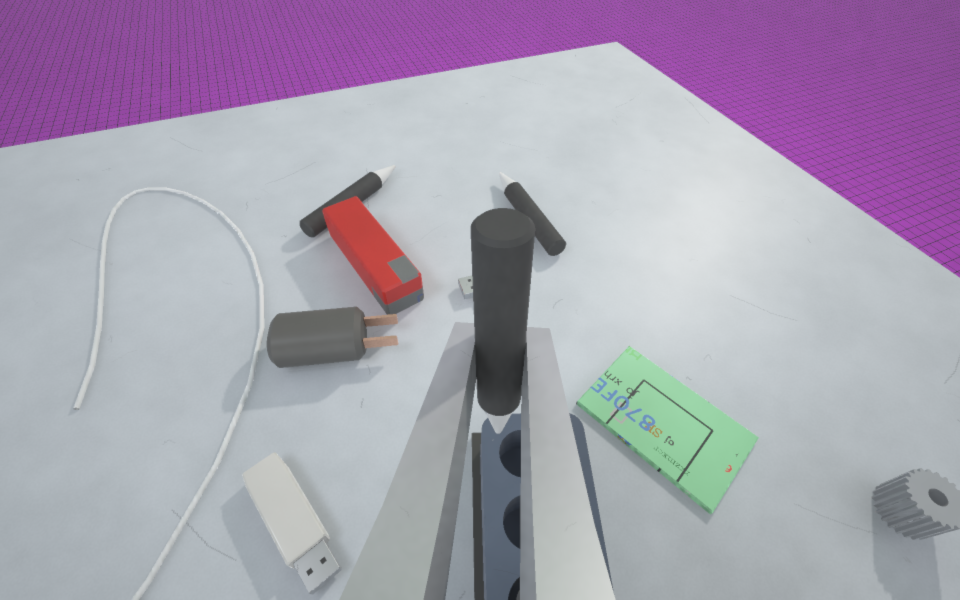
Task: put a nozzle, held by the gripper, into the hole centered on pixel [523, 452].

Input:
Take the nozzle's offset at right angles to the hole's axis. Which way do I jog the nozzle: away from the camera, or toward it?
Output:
away
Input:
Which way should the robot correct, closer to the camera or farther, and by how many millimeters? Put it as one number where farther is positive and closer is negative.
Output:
+4.3 mm
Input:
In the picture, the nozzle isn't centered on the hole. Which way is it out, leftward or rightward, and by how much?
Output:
Leftward, 9.6 mm
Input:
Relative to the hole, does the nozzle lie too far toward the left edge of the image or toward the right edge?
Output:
It lies too far toward the left edge.
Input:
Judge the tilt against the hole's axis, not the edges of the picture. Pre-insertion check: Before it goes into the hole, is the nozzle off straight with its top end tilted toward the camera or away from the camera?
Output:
Its top end is tilted 5° away from the camera.
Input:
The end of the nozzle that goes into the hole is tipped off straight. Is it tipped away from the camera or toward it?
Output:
toward
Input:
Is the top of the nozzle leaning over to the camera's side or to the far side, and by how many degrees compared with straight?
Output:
To the far side, 5 degrees.
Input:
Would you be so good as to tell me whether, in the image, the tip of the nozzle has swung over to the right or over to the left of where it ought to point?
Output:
It has swung 3° over to the right.
